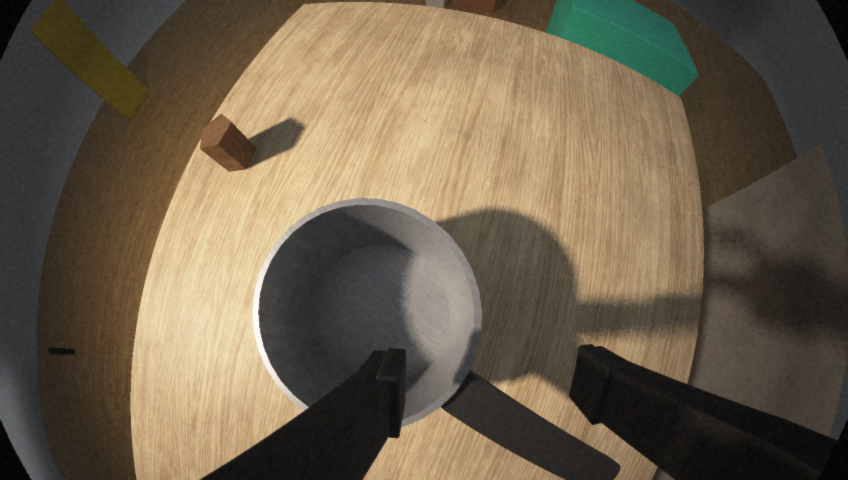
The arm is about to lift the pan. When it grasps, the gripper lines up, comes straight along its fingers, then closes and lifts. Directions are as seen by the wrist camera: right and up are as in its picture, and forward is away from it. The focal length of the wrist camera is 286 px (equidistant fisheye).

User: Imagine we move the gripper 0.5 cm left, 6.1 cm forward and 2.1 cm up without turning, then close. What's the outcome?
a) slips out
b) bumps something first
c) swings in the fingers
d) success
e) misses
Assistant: d
